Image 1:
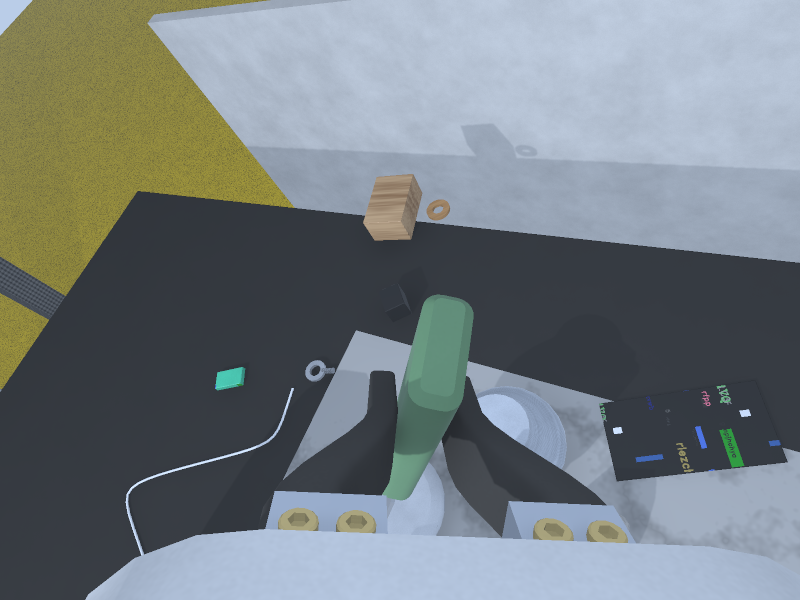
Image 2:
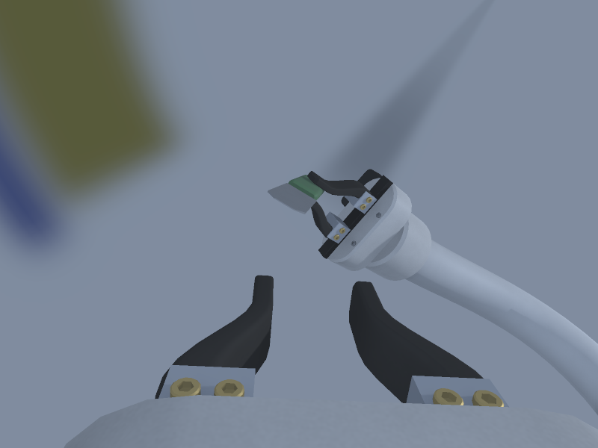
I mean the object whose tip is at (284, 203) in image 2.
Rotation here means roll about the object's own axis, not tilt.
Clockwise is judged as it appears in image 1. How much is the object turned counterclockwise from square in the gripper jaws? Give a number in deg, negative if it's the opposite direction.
-9

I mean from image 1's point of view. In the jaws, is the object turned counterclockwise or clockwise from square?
clockwise

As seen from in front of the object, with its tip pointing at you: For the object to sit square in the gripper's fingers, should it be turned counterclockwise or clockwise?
clockwise
